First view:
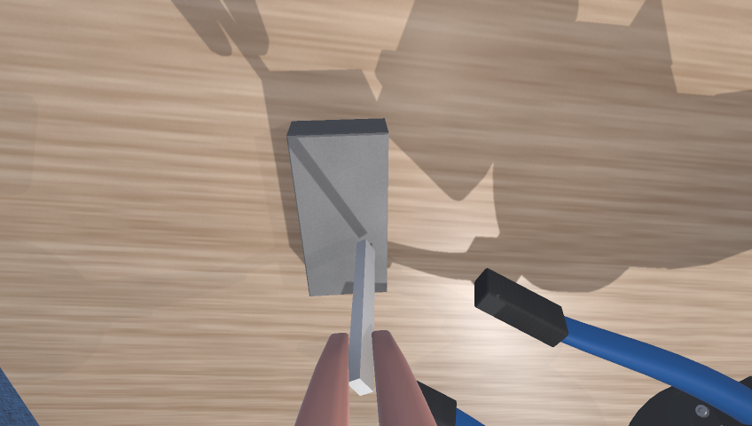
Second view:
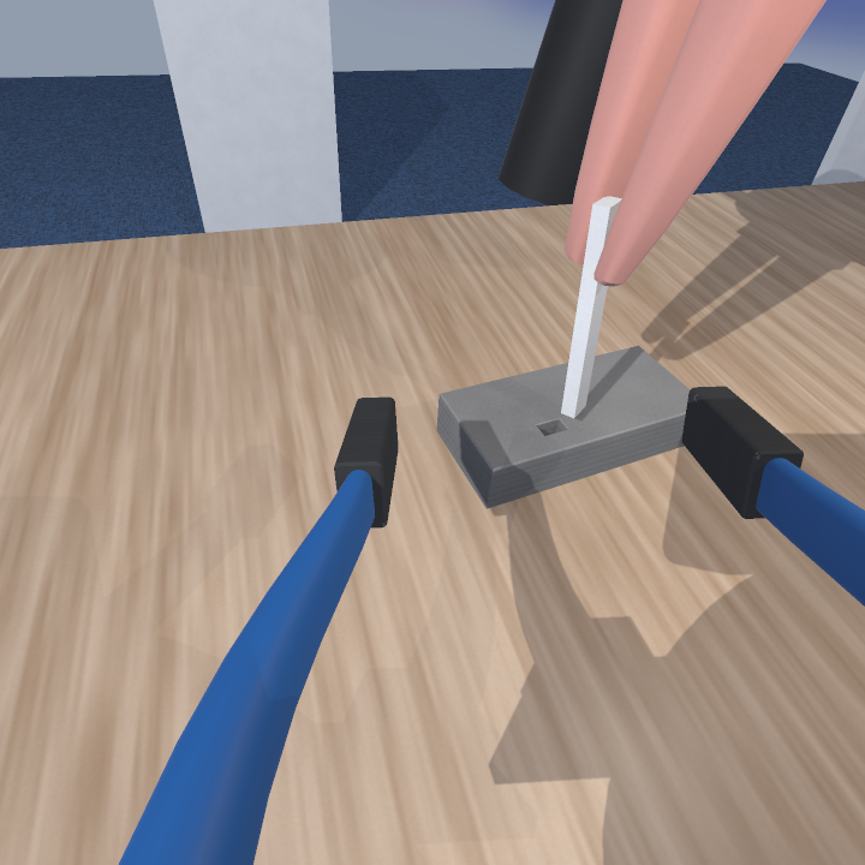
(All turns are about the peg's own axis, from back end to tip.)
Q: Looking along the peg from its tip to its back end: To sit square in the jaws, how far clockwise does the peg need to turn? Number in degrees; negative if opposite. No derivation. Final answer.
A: -29
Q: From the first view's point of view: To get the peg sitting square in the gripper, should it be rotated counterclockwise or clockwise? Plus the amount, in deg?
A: 29 degrees clockwise
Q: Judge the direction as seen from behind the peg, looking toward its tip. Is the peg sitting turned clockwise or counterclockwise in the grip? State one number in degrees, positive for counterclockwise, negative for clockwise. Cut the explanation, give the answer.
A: 29
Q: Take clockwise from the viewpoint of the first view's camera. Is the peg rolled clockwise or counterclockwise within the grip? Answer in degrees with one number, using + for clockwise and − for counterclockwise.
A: -29
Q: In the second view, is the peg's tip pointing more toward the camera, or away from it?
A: Away
